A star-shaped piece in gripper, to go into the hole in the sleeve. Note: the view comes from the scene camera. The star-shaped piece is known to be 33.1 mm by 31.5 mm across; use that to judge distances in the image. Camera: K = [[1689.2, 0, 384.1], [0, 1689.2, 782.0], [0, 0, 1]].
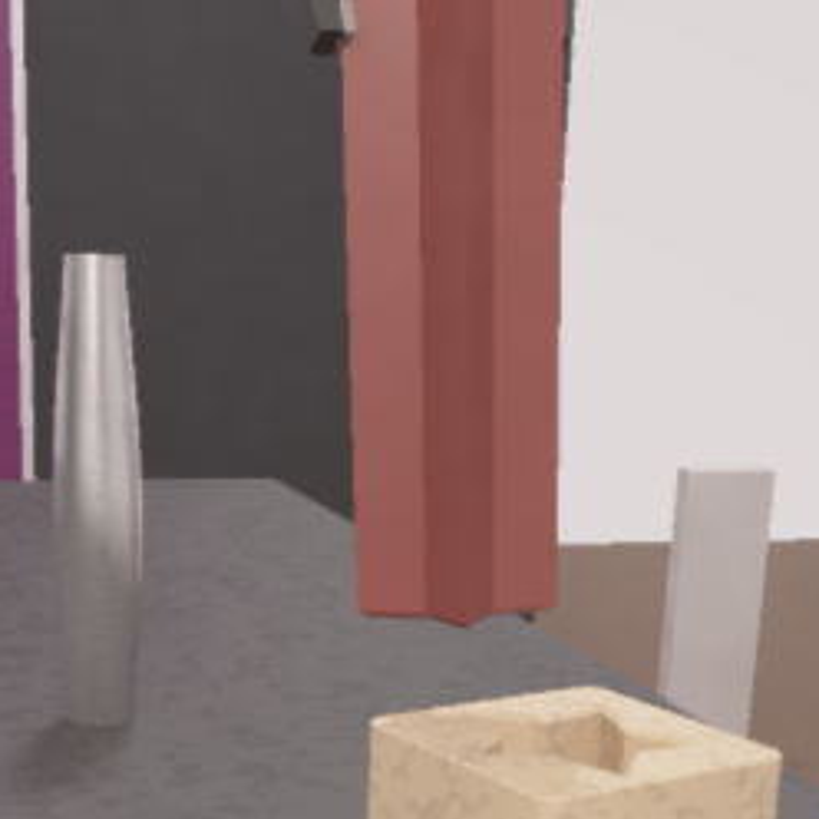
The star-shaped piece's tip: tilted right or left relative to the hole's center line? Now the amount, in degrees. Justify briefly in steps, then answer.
Tip at (453, 608)
50 mm back along its center line: (451, 298)
If it were straight, that would be at (470, 298)
The difference has a component of 18.7 px left
At about 6.32 px/mm, that's 18.7 / 6.32 = 3.0 mm
Its tail end leans asin(3.0 / 50) = 3° that way, so its tip points right
Answer: 3° right

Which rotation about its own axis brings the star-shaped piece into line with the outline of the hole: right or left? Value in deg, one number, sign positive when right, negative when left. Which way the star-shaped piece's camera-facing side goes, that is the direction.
11

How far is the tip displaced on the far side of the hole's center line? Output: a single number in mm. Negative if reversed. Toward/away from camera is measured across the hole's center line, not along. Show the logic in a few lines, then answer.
Tip at (453, 608), hole at (573, 736)
Gap along the axis ≈ 17.4 mm
Pushed straight in, it lands at (448, 709)
Its miss has a component of 19.4 px to the far side
Scale that way ≈ 1.61 px/mm
Offset = 19.4 / 1.61 = 12.0 mm
Answer: 12.0

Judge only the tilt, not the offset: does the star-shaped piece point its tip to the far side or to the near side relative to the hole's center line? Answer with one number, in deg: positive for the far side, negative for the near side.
1
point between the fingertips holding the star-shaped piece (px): (443, 45)
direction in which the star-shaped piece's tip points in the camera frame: [0.02, 0.95, 0.32]
